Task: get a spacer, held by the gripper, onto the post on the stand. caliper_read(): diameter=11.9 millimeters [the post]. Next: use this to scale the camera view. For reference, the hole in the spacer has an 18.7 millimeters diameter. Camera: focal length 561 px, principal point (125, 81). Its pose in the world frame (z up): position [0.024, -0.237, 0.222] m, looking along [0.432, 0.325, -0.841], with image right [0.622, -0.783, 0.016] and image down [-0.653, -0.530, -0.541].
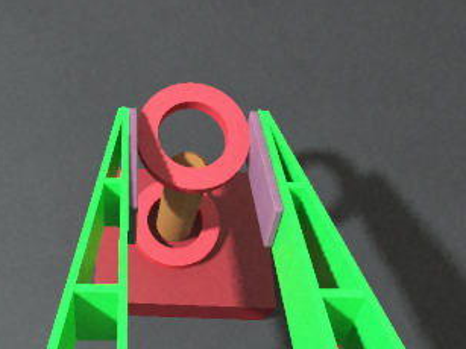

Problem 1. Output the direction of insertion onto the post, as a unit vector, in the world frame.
[0.00, 0.00, -1.00]

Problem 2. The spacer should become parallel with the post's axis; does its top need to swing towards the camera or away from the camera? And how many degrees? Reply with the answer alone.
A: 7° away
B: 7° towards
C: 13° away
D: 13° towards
A

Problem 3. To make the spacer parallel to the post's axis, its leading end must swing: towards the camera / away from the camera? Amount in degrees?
towards, 7°

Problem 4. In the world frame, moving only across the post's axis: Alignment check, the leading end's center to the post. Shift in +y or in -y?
-y

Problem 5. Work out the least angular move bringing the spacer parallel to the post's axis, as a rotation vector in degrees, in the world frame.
[-4, 5, 0]

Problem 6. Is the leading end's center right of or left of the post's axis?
left

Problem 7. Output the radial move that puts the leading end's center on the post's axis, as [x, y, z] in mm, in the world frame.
[-5.2, -3.7, 0.0]

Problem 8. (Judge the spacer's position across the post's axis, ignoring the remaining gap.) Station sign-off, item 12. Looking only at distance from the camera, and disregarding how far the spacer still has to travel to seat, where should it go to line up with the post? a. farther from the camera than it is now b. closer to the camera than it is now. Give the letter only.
b

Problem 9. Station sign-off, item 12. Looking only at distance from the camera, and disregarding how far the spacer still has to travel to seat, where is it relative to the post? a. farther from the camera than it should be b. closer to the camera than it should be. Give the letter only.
a
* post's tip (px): (188, 169)
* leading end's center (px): (190, 140)
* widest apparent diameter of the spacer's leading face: 111 px
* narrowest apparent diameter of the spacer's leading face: 102 px
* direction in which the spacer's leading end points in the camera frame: [-0.01, 0.44, 0.90]
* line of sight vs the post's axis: 25°
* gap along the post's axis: 0.0051 m
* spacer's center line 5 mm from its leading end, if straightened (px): (192, 131)
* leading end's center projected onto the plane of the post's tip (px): (188, 148)
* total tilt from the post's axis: 7°
